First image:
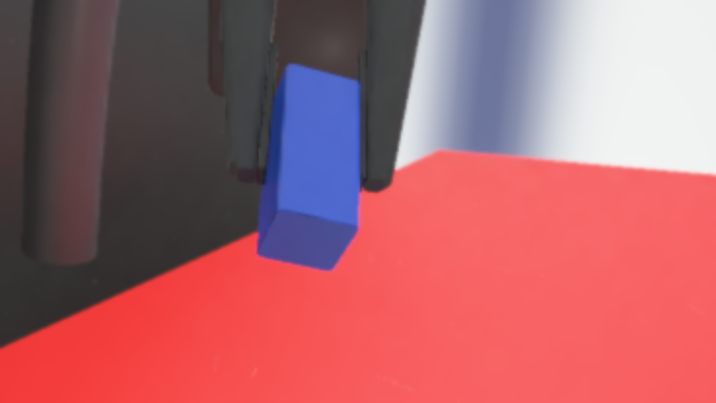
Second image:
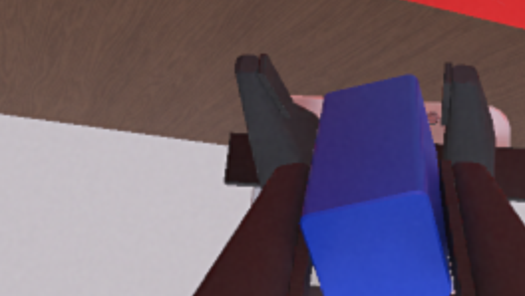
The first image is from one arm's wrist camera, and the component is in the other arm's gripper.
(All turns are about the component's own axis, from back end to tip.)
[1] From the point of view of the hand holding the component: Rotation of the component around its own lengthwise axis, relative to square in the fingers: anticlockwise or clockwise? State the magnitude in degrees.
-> anticlockwise, 13.8 degrees

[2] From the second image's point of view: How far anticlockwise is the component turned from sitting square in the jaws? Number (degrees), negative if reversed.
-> 13.8
